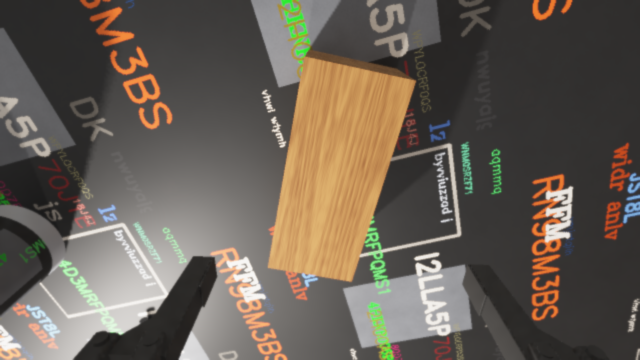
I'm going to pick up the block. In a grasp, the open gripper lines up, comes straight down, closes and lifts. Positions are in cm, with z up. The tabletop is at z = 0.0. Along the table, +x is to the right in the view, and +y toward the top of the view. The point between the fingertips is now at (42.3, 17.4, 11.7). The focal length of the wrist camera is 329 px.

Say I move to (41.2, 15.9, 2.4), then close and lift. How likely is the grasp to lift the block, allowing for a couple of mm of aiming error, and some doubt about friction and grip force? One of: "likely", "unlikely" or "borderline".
likely
